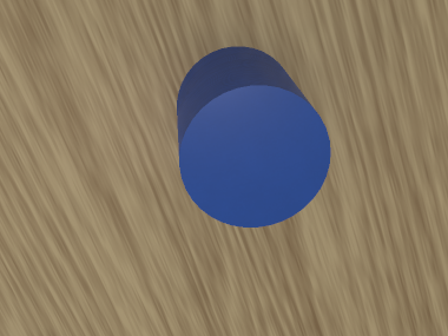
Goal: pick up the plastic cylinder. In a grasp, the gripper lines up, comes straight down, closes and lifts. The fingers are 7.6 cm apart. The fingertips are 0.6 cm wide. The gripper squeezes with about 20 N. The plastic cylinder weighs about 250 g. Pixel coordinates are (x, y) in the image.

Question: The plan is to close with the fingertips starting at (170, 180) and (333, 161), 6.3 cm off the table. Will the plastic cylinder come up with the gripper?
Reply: Yes.
